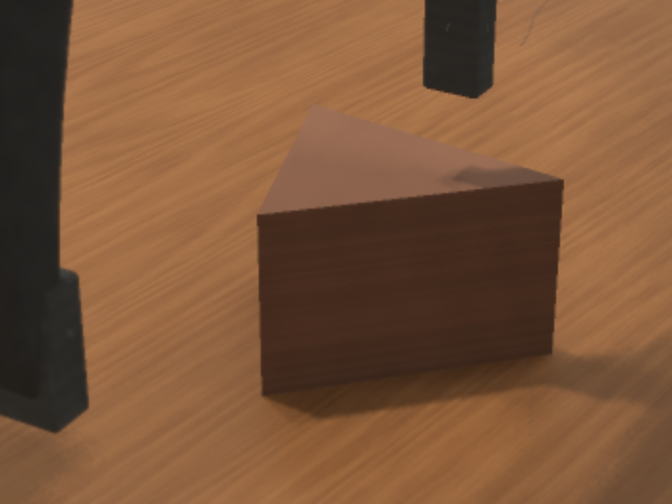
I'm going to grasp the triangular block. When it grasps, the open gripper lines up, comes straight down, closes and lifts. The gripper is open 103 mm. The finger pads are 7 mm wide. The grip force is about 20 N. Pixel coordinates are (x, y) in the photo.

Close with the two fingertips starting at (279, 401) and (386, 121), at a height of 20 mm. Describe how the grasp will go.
It's held firmly, and lifts cleanly.
